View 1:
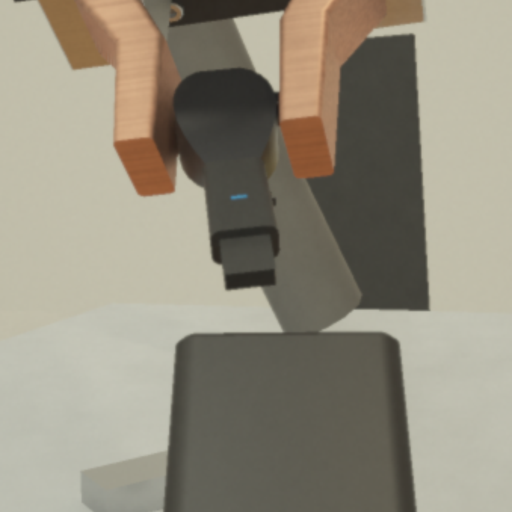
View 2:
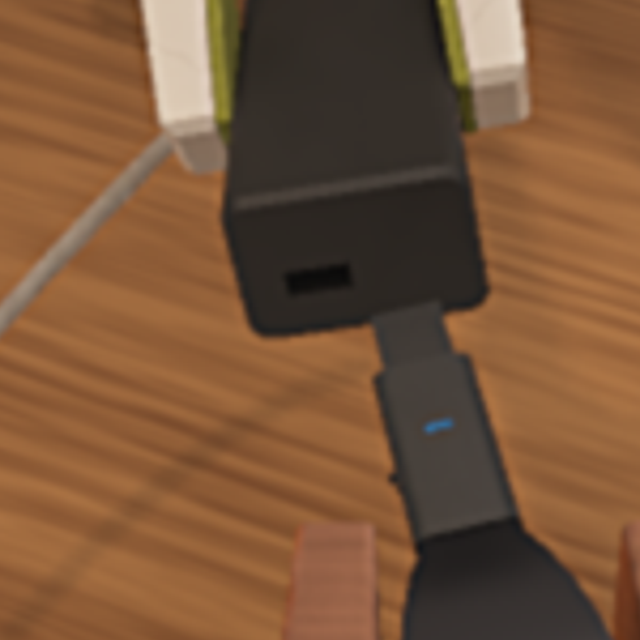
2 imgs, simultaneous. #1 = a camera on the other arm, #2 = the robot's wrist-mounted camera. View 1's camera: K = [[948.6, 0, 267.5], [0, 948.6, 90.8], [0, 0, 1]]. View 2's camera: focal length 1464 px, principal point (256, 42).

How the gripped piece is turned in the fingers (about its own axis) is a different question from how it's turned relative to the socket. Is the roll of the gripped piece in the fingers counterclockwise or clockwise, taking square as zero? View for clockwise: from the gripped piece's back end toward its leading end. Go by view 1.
Counterclockwise

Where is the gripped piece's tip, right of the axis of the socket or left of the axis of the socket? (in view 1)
Left

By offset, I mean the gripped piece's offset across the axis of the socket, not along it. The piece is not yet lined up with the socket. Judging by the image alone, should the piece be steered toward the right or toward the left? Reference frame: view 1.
Toward the right

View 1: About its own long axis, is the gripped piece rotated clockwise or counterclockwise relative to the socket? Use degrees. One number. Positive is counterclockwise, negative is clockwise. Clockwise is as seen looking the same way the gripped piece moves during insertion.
-0.4

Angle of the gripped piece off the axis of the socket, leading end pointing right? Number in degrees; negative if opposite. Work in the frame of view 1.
+7.3

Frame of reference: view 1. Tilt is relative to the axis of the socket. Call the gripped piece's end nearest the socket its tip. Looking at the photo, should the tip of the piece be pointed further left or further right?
It should be pointed further left.

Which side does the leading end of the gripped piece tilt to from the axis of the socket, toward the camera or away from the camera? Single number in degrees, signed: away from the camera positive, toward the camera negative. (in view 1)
-17.7

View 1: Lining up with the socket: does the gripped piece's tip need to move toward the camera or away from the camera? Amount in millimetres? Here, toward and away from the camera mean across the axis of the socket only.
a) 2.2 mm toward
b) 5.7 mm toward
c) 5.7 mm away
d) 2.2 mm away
d

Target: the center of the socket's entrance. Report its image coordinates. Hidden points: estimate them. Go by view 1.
(322, 371)

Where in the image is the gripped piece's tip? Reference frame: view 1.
(250, 279)

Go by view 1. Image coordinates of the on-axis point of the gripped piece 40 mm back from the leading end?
(223, 107)

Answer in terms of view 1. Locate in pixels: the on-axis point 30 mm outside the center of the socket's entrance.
(314, 159)

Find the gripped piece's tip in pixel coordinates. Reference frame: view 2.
(406, 317)

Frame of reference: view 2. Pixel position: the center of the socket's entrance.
(318, 279)

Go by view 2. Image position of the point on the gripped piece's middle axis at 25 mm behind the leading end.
(482, 587)

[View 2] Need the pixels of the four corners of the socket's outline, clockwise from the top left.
(282, 272), (349, 262), (354, 287), (288, 297)

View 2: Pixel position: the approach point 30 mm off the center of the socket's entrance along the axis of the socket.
(318, 512)

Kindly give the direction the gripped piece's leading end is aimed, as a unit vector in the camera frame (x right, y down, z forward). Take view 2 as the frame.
[-0.15, -0.66, 0.73]

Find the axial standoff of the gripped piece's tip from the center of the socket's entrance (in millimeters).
10.5 mm

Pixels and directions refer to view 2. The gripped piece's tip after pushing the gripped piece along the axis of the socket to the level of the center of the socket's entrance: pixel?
(399, 248)

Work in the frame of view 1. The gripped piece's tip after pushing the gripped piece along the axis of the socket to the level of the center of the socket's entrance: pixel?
(249, 363)
